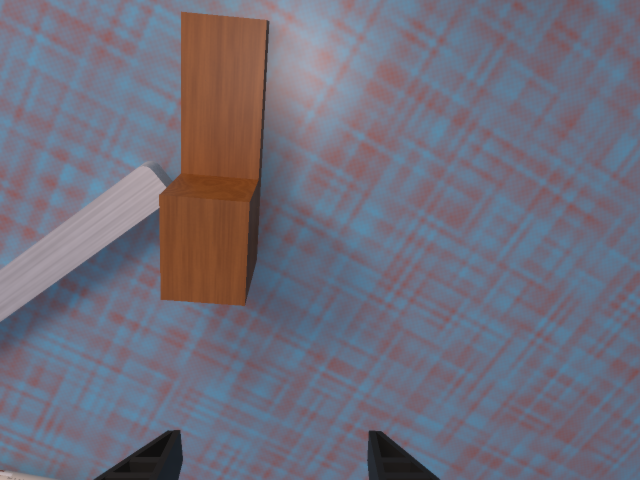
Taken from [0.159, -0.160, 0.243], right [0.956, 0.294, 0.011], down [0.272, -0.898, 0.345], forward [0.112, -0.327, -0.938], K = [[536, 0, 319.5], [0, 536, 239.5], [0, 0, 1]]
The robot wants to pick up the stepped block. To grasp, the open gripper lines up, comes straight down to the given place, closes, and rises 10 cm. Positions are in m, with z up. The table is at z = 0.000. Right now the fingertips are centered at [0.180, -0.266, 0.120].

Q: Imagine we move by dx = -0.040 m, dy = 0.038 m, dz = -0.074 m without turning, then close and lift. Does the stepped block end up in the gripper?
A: Yes

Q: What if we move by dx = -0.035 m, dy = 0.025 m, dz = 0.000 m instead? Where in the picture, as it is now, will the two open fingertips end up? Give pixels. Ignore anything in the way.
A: [68, 339] and [271, 340]

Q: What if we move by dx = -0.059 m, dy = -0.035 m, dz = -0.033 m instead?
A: [17, 417] and [168, 417]

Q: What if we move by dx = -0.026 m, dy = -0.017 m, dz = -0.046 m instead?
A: [131, 376] and [275, 376]
